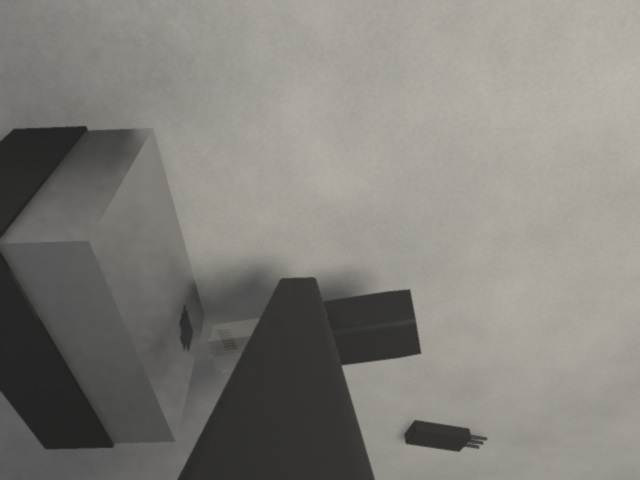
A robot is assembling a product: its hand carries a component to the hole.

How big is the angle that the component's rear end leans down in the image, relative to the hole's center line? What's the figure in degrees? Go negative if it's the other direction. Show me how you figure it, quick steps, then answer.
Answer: Tip at (217, 349)
50 mm back along its center line: (400, 323)
If it were straight, that would be at (400, 343)
The difference has a component of 20.6 px up in the image
At about 3.86 px/mm, that's 20.6 / 3.86 = 5.3 mm
Its rear end leans asin(5.3 / 50) = 6° that way, so its tip points down in the image
=> -6

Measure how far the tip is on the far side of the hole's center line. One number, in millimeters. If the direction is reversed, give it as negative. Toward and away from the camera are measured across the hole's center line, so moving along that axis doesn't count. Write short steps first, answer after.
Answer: Tip at (217, 349), hole at (186, 328)
Gap along the axis ≈ 10.0 mm
Pushed straight in, it lands at (180, 350)
Its miss has a component of 5.4 px toward the camera
Scale that way ≈ 1.07 px/mm
Offset = 5.4 / 1.07 = 5.0 mm
=> -5.0

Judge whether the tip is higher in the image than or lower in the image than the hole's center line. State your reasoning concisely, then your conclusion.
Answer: Tip at (217, 349), hole at (186, 328)
Gap along the axis ≈ 10.0 mm
Pushed straight in, it lands at (180, 350)
Its miss has a component of 21.7 px down in the image
Scale that way ≈ 3.65 px/mm
Offset = 21.7 / 3.65 = 5.9 mm
=> lower

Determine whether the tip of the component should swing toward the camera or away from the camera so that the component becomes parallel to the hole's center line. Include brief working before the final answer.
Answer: If it were straight, the component would be seen about 77° from end-on
It's seen about 68° from end-on
Its rear end leans 77 - 68 = 9° toward the camera, so its tip points away from the camera
=> toward

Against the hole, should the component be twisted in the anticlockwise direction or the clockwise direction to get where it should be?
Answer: anticlockwise

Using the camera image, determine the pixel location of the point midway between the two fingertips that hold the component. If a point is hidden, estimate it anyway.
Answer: (301, 322)

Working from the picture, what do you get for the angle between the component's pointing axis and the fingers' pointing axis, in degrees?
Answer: 88 degrees

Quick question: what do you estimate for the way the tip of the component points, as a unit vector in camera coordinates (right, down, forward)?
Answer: [-0.97, 0.17, 0.15]

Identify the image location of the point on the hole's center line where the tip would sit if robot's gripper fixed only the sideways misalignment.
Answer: (221, 327)
